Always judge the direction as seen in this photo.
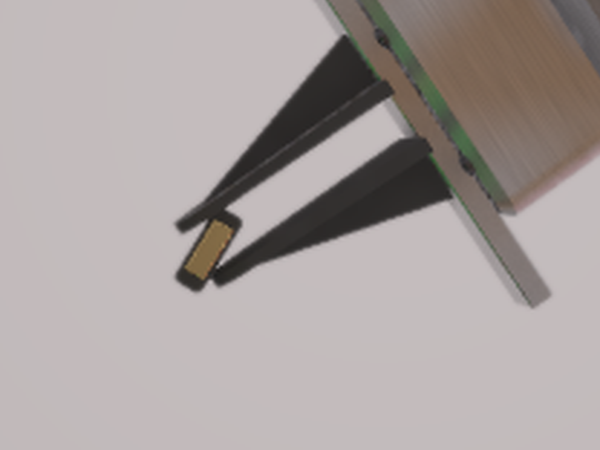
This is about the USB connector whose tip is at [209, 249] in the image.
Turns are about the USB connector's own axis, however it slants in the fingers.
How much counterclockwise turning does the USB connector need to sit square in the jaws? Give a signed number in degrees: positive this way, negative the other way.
-24
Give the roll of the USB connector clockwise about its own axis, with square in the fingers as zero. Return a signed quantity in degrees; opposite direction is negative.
-24
